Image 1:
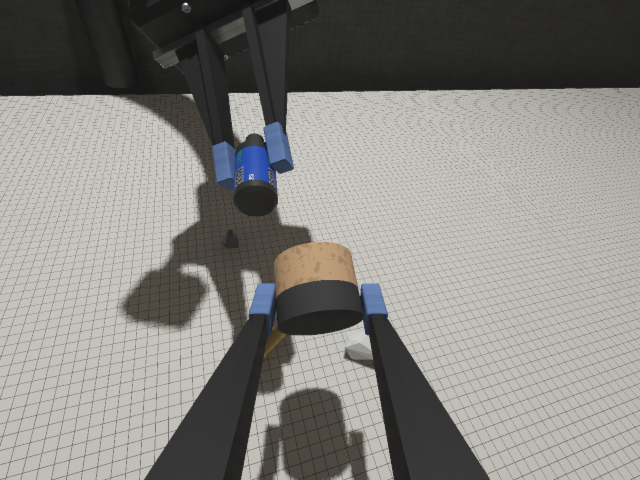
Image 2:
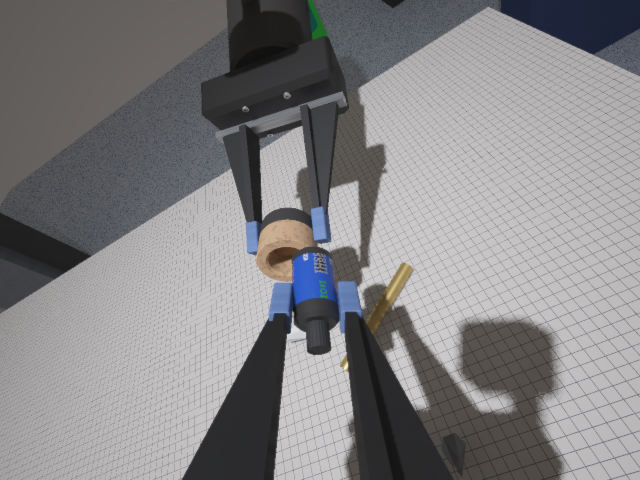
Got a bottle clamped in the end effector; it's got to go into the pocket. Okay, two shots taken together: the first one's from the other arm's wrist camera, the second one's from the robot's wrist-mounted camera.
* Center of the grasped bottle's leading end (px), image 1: (256, 204)
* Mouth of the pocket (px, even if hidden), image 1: (312, 261)
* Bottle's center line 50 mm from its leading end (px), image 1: (254, 143)
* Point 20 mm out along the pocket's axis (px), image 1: (308, 229)
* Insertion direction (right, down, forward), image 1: [0.13, 0.86, -0.49]
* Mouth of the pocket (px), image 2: (287, 262)
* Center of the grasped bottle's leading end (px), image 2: (311, 256)
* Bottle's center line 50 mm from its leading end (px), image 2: (318, 345)
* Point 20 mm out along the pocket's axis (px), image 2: (285, 285)
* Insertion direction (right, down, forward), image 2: [-0.04, -0.68, 0.74]
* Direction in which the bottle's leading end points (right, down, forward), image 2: [-0.08, -0.76, 0.64]
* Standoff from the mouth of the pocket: 23.9 mm
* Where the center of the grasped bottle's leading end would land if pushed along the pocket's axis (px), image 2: (310, 228)
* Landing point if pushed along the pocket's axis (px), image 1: (257, 246)
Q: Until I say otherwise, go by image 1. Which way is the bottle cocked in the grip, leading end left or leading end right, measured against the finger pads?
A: Right
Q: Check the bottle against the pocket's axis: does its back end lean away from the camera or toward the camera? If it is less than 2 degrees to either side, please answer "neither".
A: Away
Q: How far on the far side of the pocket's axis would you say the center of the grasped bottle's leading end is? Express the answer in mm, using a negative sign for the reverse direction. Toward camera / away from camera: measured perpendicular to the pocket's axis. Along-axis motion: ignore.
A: -20.9
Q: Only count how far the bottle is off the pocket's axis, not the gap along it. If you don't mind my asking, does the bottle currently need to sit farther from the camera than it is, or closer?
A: farther
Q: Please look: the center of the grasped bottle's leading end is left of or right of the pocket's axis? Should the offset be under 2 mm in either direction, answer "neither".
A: Left
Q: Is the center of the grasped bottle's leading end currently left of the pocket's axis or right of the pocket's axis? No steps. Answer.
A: Left
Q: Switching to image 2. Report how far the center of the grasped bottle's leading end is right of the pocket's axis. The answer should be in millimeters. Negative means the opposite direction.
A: +14.6
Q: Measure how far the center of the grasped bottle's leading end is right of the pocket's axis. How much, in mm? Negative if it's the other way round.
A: +14.6
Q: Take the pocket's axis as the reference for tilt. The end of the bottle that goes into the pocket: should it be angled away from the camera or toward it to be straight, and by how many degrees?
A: Away from the camera, 7°
